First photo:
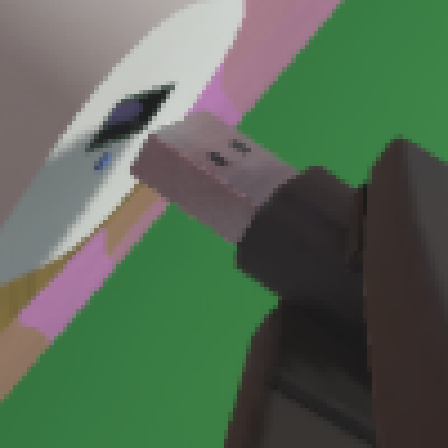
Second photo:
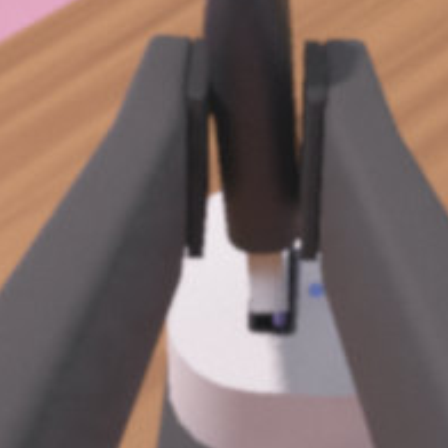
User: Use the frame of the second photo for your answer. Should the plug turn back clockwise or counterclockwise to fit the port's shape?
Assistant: clockwise

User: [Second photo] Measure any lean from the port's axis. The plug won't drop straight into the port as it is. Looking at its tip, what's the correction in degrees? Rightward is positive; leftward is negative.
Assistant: -5°

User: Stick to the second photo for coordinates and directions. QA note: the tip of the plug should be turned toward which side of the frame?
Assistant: Left

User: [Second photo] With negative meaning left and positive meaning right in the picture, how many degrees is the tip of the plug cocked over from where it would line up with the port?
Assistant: 5°

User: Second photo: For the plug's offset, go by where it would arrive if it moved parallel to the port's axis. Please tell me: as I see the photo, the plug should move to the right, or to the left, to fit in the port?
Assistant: To the right
